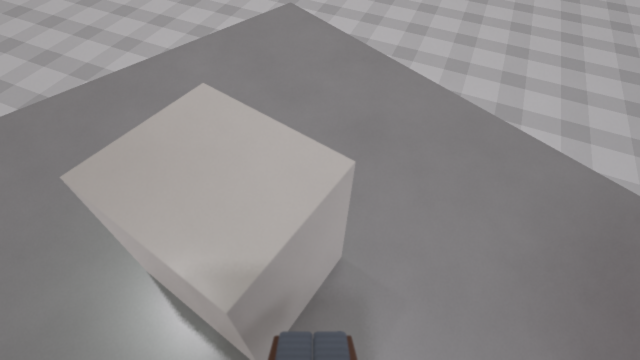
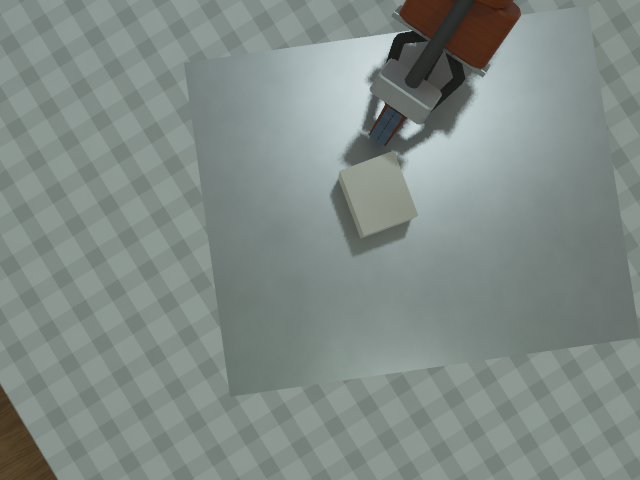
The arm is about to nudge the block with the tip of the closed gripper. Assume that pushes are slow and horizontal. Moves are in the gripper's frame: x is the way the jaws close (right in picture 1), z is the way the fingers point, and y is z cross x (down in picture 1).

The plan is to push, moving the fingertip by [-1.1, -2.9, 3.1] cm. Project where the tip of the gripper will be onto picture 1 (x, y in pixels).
[282, 221]

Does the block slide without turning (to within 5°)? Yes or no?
No
